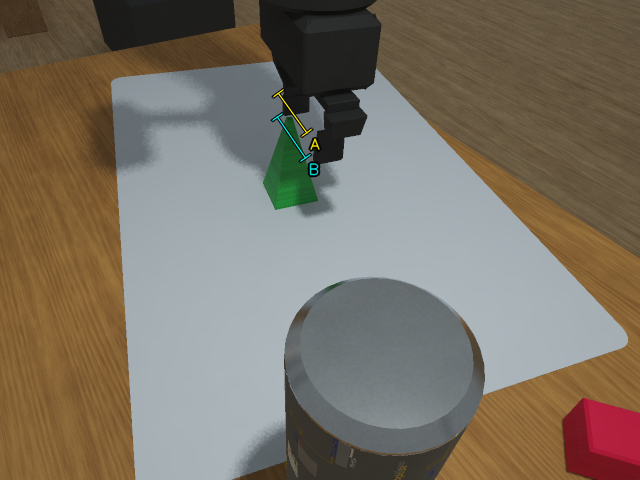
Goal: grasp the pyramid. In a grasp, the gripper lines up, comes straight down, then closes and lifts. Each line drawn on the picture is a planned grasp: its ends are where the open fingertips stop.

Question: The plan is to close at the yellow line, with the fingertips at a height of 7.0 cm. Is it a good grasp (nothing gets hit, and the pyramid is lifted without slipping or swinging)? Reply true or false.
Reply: false
